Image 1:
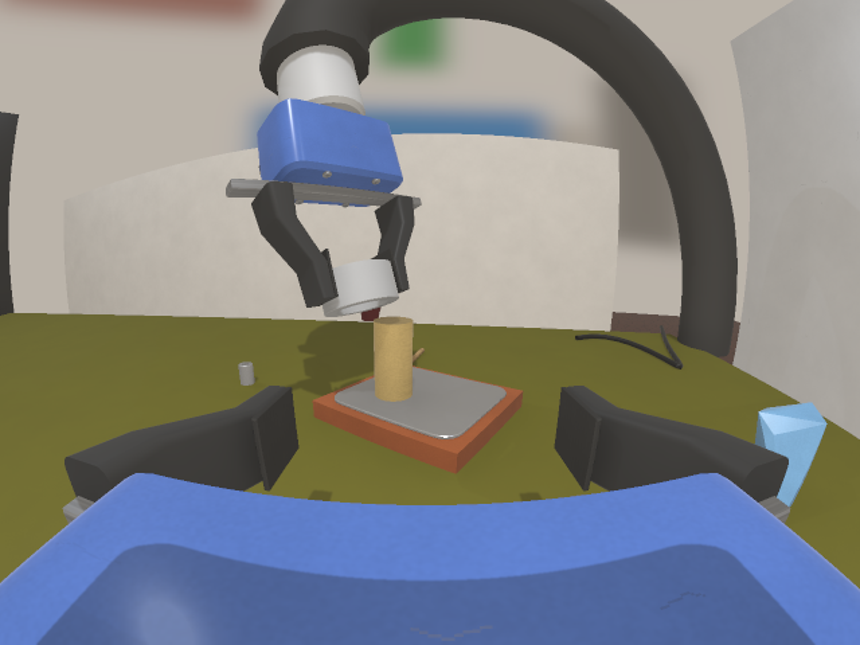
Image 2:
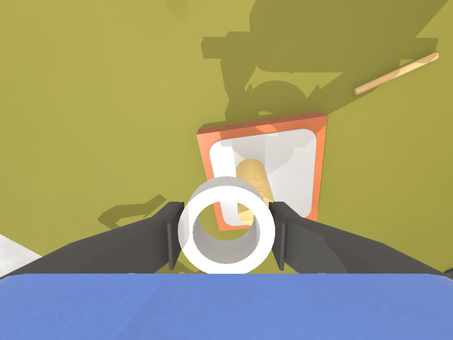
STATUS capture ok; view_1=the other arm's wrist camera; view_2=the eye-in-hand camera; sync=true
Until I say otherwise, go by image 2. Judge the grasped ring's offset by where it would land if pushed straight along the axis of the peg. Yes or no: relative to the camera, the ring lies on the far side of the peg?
No

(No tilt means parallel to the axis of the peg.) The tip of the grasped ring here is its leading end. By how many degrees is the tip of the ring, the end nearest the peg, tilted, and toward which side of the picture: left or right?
2.6° to the left

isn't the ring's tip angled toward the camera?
no

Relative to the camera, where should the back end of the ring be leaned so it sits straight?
Away from the camera
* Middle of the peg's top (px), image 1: (393, 320)
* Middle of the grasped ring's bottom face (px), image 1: (362, 307)
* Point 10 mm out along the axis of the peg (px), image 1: (393, 302)
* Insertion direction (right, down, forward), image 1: [-0.02, 0.97, 0.23]
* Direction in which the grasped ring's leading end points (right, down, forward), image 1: [0.25, 0.97, -0.02]
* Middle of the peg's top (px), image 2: (257, 212)
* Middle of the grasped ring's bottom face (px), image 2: (226, 214)
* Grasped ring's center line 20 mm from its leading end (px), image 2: (226, 232)
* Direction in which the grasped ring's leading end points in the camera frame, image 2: [0.00, -0.17, 0.99]
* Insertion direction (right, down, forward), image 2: [0.01, -0.51, 0.86]
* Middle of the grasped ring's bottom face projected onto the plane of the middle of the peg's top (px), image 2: (226, 204)
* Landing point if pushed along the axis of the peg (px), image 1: (362, 323)

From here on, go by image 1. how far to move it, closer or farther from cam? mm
farther, 7 mm
